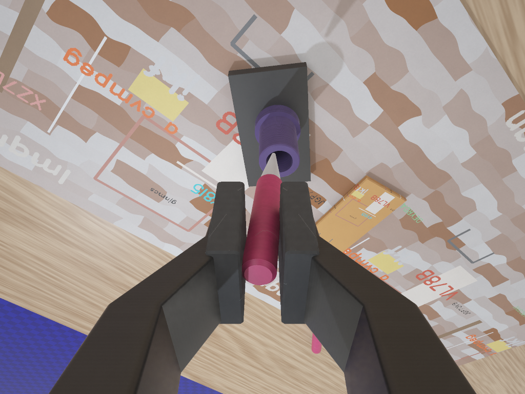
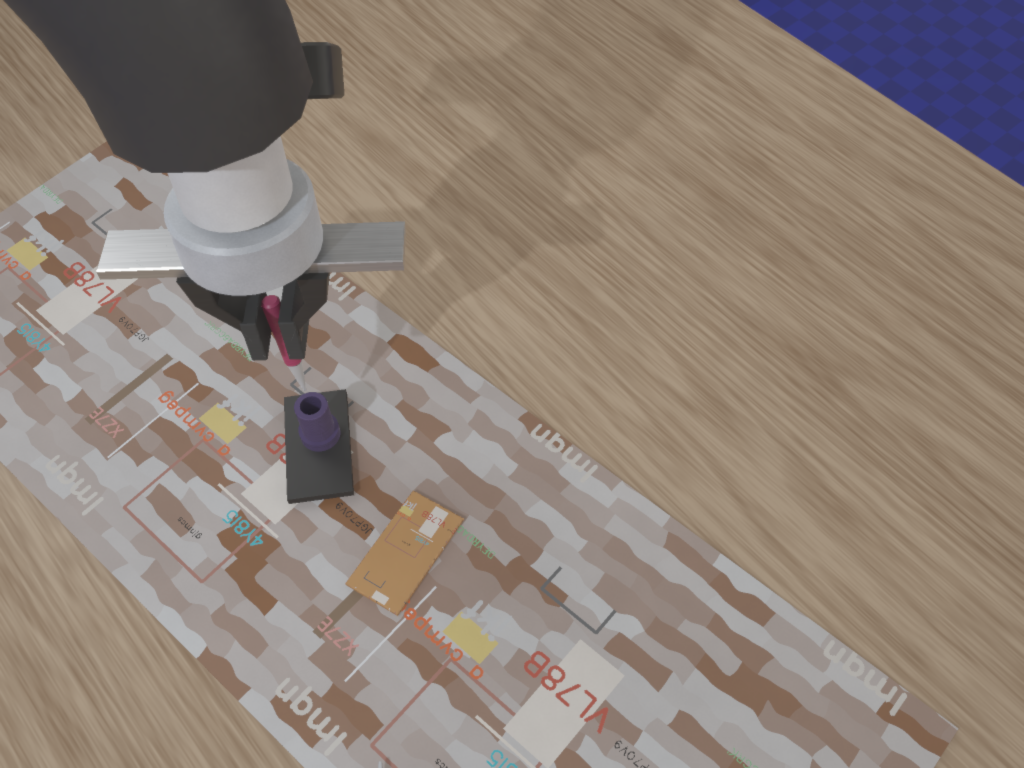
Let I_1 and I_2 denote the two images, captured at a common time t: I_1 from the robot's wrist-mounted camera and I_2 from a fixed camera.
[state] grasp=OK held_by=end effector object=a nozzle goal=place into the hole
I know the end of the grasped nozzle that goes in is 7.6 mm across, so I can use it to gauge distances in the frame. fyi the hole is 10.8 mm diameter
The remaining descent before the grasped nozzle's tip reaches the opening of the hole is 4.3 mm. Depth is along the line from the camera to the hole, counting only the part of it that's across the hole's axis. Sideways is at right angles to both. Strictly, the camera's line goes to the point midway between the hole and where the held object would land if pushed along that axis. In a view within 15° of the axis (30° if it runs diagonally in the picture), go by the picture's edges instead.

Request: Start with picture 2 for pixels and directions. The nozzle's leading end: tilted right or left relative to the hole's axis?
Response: Right
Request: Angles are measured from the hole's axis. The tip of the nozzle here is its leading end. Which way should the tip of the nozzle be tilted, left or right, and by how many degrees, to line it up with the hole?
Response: Left, 2 degrees
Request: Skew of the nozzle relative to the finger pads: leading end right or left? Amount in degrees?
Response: Right, 5°
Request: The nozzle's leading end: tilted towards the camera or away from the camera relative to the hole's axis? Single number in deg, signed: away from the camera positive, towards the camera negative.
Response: -9
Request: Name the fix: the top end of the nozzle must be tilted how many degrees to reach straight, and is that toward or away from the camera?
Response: 9 degrees toward the camera
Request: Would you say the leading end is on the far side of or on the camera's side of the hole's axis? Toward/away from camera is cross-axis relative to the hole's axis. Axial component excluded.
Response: Far side
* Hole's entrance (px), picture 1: [279, 161]
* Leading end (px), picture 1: [273, 154]
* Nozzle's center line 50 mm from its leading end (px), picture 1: [262, 240]
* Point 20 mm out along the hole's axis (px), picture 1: [281, 195]
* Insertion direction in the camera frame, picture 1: [0.00, -0.67, 0.74]
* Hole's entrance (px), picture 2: [310, 405]
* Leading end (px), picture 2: [304, 389]
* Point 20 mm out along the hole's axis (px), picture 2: [303, 383]
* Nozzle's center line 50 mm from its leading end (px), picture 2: [277, 319]
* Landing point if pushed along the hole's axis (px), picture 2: [306, 394]
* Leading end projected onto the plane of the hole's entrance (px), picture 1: [273, 148]
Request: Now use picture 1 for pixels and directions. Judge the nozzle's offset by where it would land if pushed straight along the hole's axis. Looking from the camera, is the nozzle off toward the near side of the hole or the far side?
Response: Near side
